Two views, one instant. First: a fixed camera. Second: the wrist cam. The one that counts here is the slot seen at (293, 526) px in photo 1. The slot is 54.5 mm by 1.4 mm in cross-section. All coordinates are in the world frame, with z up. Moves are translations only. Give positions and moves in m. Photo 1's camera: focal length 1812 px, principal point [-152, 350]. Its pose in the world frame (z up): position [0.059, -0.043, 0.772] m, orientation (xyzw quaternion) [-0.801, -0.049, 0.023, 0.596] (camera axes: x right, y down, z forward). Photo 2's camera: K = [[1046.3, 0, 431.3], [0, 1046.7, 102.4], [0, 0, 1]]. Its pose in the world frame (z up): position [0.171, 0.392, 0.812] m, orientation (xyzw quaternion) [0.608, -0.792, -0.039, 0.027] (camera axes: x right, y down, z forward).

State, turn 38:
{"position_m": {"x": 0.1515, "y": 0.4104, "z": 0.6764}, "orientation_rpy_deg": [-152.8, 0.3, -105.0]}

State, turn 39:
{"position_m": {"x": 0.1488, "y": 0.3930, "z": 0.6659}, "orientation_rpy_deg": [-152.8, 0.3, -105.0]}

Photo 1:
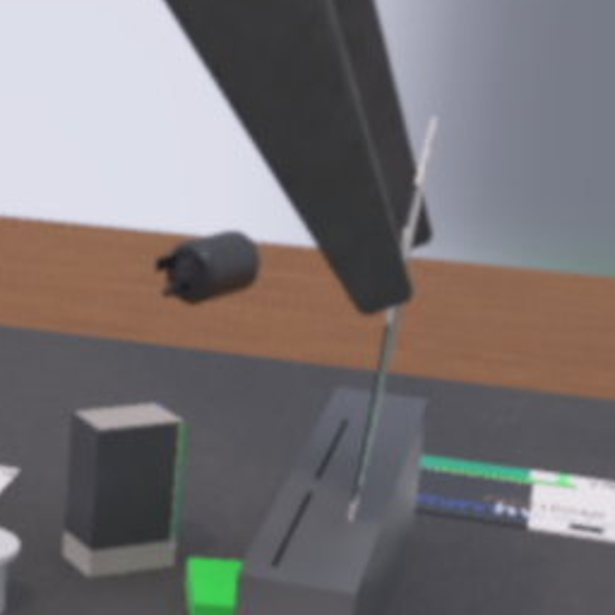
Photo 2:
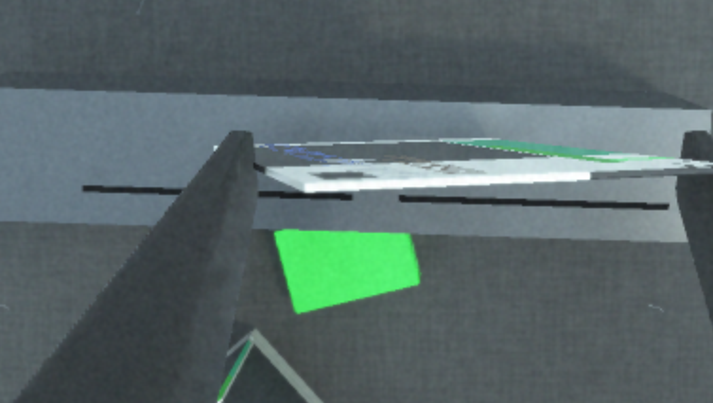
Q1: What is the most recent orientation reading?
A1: [-152.8, 0.3, -105.0]
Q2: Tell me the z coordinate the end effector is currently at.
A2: 0.6659
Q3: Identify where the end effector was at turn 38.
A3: {"x": 0.1515, "y": 0.4104, "z": 0.6764}
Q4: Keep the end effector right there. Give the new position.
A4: {"x": 0.1488, "y": 0.3930, "z": 0.6659}
